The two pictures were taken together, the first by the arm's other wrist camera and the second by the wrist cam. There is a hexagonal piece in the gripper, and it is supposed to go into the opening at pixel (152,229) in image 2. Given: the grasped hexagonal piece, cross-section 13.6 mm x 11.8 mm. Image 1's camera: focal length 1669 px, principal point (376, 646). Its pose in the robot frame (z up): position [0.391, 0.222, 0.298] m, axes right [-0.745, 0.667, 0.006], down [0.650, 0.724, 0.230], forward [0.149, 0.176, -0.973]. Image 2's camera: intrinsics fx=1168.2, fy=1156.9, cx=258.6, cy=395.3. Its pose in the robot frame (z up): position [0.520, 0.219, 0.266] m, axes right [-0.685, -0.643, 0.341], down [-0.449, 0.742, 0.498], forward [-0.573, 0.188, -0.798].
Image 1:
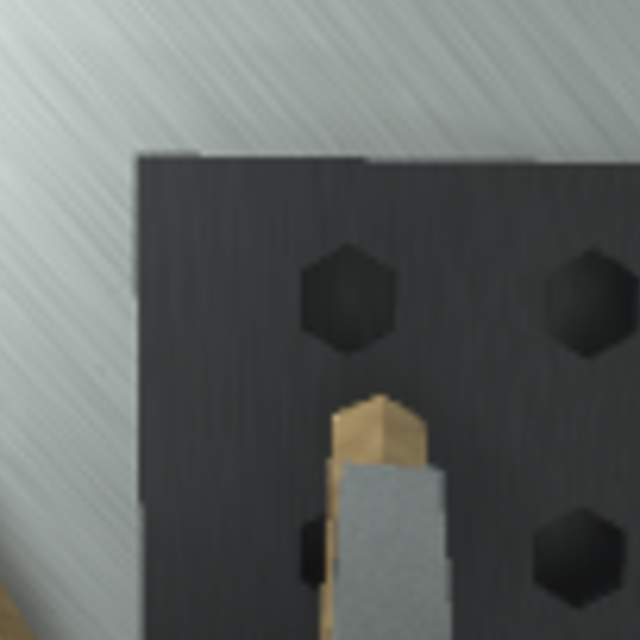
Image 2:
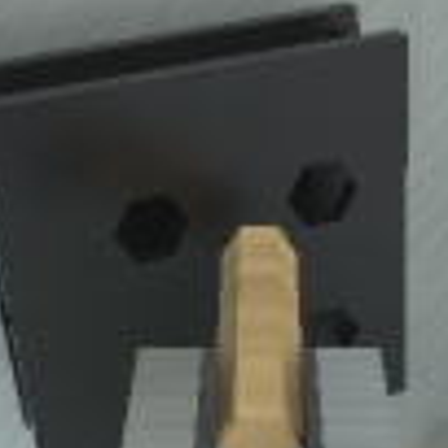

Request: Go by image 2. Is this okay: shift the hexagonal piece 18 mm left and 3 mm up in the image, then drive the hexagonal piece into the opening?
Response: No. Tilt the hexagonal piece's tail end 20° right, pivoting on its leading end. Turn it 4° counterclockwise, as seen from its tail end. Then make that move, and guide it straight in.
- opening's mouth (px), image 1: (345, 554)
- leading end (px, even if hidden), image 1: (377, 438)
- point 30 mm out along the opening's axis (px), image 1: (342, 597)
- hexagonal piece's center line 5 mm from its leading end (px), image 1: (377, 456)
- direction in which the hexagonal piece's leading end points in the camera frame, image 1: [0.00, -0.55, 0.84]
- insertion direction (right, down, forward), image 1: [-0.01, -0.23, 0.97]
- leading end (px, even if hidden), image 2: (259, 252)
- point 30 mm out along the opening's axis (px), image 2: (199, 296)
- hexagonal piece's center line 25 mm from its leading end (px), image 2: (259, 317)
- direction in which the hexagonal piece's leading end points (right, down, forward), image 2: [0.00, -0.55, 0.84]
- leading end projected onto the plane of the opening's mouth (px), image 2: (240, 230)
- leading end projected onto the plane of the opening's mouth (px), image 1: (376, 430)
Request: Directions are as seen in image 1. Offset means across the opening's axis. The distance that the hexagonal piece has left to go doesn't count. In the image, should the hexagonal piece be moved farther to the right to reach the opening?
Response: No
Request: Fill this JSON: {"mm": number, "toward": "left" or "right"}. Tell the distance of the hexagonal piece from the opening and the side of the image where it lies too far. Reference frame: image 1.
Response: {"mm": 4, "toward": "right"}
